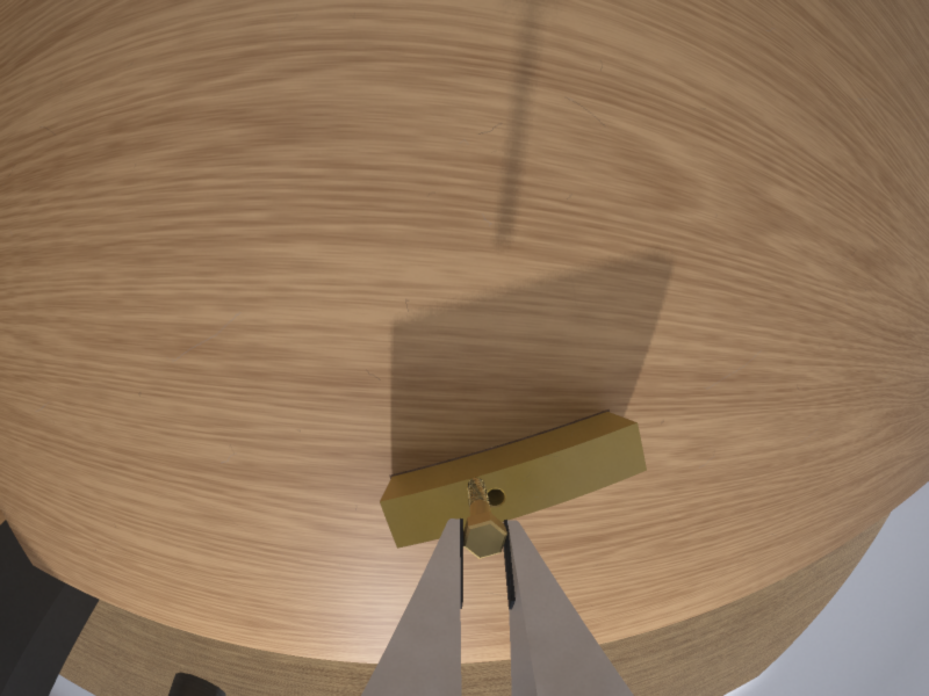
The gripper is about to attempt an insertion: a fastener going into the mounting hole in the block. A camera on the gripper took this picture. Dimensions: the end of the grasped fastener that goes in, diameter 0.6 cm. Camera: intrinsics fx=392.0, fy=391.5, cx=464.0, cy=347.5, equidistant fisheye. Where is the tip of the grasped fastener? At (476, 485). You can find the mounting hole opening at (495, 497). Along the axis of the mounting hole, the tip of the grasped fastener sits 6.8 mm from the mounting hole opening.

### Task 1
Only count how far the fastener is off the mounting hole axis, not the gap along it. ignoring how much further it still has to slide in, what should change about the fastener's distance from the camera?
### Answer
make it farther
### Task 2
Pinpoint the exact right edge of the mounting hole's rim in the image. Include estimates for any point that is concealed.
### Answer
(504, 495)
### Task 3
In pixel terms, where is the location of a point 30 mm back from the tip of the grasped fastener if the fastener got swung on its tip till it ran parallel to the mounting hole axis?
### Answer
(483, 523)
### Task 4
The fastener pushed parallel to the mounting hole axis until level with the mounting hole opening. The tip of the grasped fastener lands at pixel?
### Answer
(475, 479)
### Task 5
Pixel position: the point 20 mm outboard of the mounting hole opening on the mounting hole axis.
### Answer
(502, 521)
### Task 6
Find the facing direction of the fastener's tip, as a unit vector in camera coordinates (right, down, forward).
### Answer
[-0.02, 0.01, 1.00]
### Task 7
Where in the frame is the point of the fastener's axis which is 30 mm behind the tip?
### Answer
(482, 523)
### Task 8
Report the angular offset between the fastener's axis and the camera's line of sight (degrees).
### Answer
19.8°
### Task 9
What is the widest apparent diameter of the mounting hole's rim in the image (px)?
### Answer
19 px
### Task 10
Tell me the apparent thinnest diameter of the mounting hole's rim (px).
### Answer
17 px
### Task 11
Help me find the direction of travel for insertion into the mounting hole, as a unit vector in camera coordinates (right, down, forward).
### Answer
[-0.03, 0.01, 1.00]
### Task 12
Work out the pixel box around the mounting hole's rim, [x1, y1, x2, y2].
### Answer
[486, 489, 504, 506]
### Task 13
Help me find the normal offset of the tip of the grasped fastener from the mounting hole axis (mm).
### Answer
10 mm
